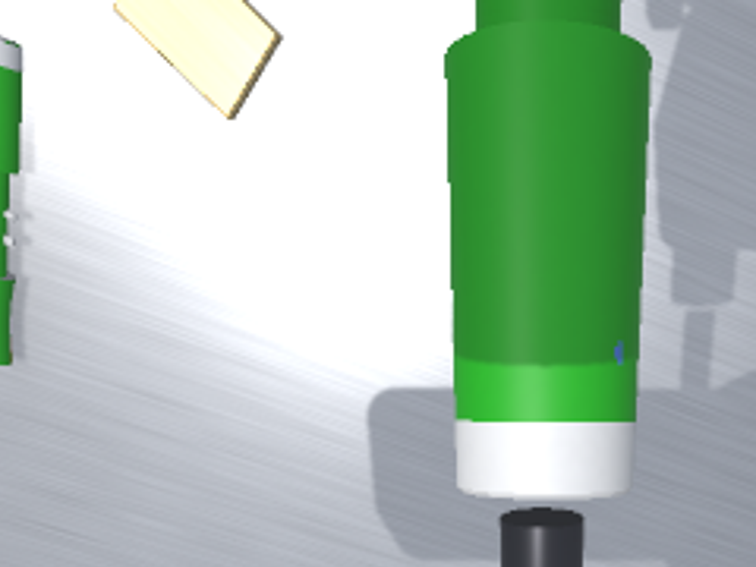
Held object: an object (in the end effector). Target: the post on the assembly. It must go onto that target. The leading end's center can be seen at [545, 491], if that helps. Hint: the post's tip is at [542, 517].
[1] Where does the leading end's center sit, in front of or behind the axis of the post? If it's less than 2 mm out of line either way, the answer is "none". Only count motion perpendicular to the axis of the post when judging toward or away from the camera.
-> none

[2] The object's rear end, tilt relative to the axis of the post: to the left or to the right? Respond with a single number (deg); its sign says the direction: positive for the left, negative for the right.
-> 0

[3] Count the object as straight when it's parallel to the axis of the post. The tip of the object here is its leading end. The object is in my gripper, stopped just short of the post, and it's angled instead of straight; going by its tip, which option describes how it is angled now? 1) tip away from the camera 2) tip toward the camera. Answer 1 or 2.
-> 2

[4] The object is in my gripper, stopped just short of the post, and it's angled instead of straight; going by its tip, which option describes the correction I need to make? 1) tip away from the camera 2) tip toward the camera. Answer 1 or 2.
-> 1

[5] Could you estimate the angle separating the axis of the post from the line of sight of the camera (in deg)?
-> 76°

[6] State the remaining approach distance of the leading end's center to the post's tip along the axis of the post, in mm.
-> 1.7 mm

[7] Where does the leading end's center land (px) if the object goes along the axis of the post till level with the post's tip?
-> [544, 517]

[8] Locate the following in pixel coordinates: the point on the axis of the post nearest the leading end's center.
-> [542, 491]

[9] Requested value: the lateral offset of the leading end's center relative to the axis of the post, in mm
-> 0.2 mm

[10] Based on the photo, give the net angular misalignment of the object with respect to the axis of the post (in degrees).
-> 7°
